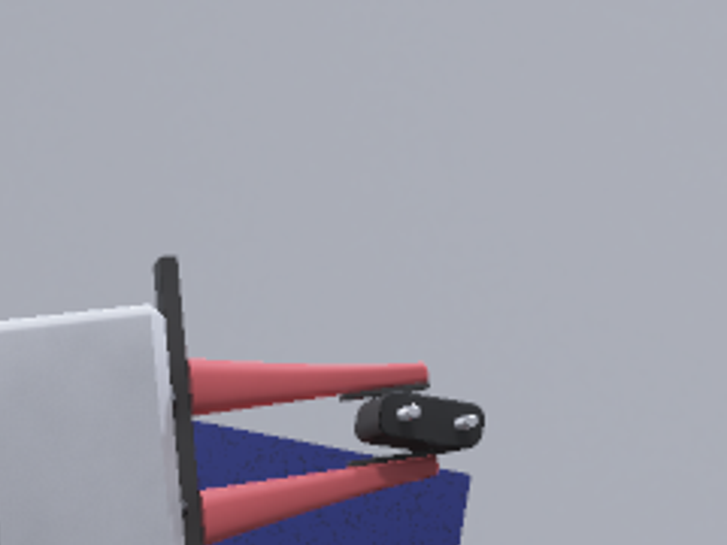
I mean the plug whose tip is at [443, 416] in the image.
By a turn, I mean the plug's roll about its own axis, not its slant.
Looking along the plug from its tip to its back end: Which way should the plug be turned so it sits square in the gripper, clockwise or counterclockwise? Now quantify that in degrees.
17° counterclockwise
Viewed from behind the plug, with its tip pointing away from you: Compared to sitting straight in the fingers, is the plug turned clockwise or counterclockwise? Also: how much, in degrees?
17° counterclockwise
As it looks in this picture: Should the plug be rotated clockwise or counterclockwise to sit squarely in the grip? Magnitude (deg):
17° counterclockwise
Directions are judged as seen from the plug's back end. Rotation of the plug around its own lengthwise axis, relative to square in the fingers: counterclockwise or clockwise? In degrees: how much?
17° counterclockwise
